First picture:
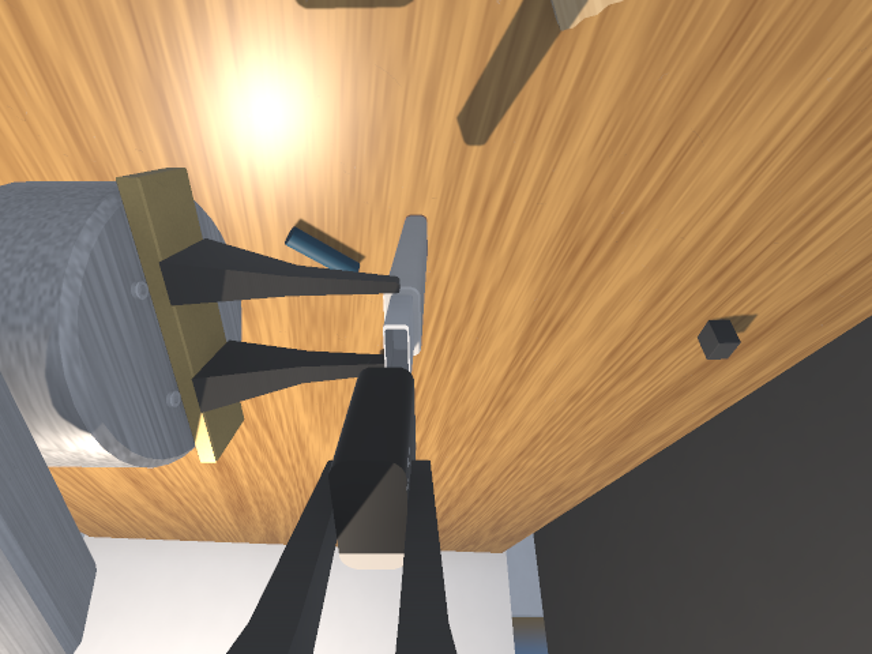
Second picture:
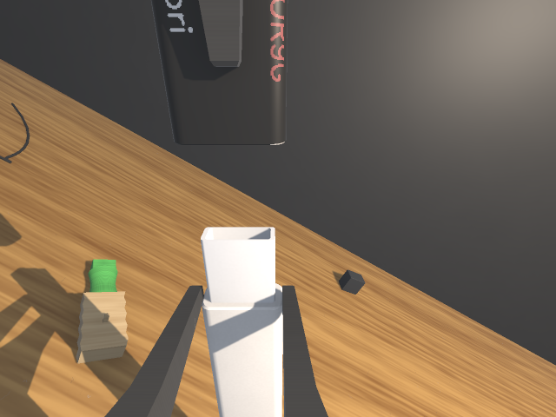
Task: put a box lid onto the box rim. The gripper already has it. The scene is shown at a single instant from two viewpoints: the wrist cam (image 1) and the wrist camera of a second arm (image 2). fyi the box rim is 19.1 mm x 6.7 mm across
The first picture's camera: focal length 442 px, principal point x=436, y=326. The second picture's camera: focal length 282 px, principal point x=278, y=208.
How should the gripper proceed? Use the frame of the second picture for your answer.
It's lined up and straight, so push it straight on.
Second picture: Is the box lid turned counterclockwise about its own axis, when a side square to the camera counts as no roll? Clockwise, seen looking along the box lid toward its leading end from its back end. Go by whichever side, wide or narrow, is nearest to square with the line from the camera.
no
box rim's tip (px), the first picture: x=397, y=357
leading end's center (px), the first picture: x=387, y=414
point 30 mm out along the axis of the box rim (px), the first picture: x=385, y=430
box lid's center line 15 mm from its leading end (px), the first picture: x=379, y=464
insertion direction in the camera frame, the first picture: [0.00, -0.43, 0.90]
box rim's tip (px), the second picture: x=238, y=233
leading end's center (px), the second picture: x=232, y=139
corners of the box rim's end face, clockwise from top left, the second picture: x=205, y=227, x=275, y=227, x=274, y=240, x=199, y=240
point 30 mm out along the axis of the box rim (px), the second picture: x=230, y=115
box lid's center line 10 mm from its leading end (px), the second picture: x=228, y=91
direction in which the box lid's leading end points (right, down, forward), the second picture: [0.00, 0.90, 0.44]
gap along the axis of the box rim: 25 mm
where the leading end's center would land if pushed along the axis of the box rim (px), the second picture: x=238, y=233
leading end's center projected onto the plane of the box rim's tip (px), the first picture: x=397, y=357
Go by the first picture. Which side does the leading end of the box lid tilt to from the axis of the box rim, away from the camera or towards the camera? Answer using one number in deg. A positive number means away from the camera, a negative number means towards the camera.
0
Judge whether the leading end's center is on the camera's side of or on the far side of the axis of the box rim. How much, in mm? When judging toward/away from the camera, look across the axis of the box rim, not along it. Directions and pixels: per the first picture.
0 mm
